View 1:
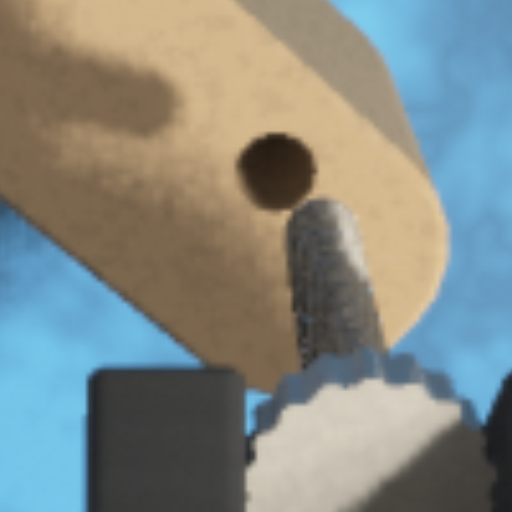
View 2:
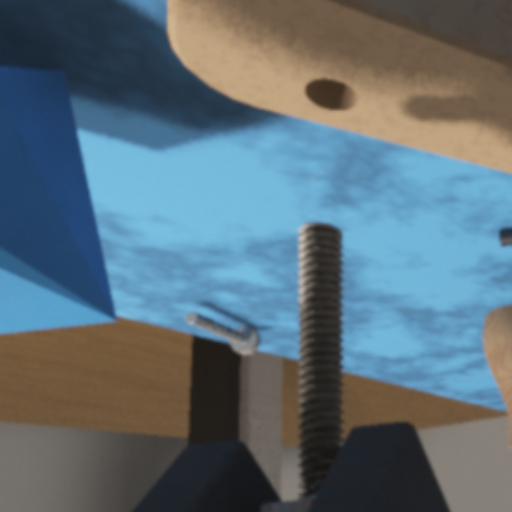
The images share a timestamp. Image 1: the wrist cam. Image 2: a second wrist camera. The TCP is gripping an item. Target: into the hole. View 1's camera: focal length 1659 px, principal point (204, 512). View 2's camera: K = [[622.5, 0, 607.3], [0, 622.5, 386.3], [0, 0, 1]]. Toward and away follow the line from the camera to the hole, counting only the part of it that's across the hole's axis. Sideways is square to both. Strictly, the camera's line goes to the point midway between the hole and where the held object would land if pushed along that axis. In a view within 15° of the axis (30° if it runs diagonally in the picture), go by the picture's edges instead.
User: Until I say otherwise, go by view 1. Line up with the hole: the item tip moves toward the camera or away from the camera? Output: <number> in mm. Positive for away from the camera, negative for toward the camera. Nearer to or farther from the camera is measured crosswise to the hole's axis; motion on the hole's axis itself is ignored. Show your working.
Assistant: View 1: tip at (320, 232), hole at (275, 172)
View 2: tip at (321, 230), hole at (331, 95)
Let g be the gap along the axis, d the offset away from view 1's camera, and s the offset to the right in view 1
s ≈ 3.0 mm
In view 1 it looks 5.0 mm out along the axis: 0.31 g + 0.95 d - 0.03 s = 5.0
In view 2 it looks 18.4 mm out along the axis: 0.81 g - 0.45 d + 0.37 s = 18.4
Solving: g = 20.6 mm, d = -1.4 mm
Answer: 1.4

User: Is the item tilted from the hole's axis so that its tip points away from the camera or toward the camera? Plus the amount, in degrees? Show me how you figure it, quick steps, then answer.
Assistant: Tip at (320, 232)
30 mm back along its center line: (350, 394)
If it were straight, that would be at (350, 394)
The difference has a component of 0.0 px away from the camera
At about 14.36 px/mm, that's 0.0 / 14.36 = 0.0 mm
Its back end leans asin(0.0 / 30) = 0° that way
Answer: 0°
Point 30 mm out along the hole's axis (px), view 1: (290, 297)
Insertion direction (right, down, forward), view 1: [0.00, -0.49, 0.87]
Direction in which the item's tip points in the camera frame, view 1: [0.00, -0.49, 0.87]
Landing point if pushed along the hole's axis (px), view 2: (320, 105)
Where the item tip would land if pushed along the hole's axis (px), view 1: (306, 153)

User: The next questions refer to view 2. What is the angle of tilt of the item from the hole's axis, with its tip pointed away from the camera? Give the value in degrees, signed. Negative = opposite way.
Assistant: 0

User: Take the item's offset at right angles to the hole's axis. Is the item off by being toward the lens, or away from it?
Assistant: Away from the lens, 2.9 mm.

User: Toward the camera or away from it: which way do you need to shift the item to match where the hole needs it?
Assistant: Toward
